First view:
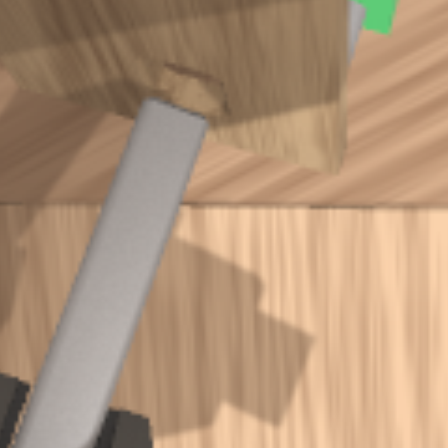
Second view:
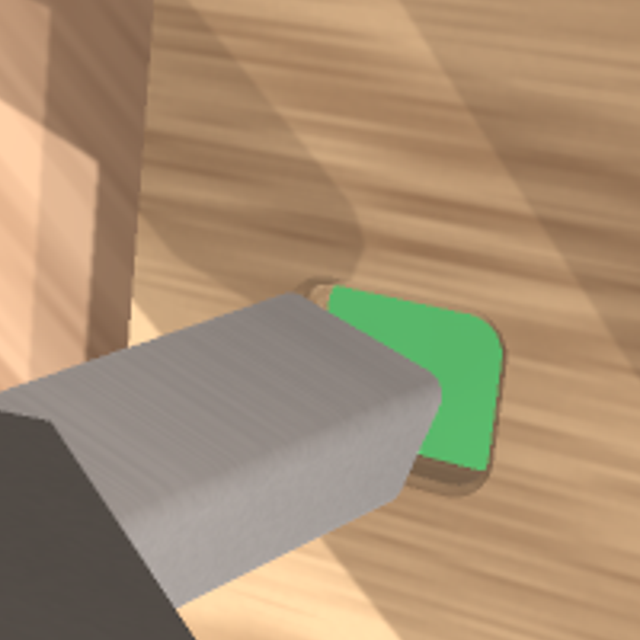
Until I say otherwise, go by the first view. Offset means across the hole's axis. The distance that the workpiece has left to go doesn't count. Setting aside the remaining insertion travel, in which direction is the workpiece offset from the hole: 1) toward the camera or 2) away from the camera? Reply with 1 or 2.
2
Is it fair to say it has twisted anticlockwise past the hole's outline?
No
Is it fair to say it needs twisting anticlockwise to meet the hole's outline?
Yes
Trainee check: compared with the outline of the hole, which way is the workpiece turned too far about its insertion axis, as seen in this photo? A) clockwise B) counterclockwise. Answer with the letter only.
A
